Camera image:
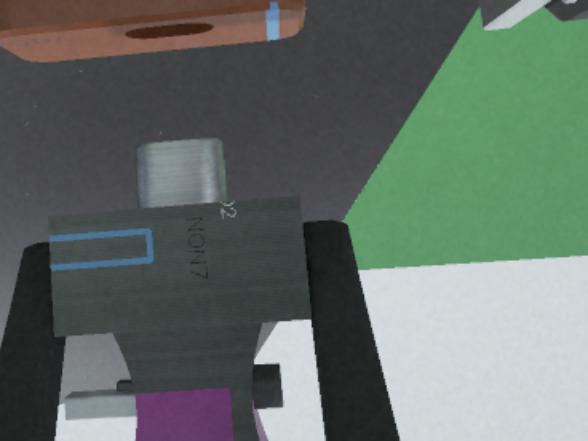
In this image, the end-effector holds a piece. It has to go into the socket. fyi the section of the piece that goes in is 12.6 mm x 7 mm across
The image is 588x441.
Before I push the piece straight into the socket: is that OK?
Yes. It's lined up and straight, so slide it straight in.
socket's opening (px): (169, 31)
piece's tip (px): (177, 142)
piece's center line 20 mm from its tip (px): (188, 288)
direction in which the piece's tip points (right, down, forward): [-0.08, -0.98, 0.16]
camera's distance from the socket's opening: 11.6 cm
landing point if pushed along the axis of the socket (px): (169, 31)
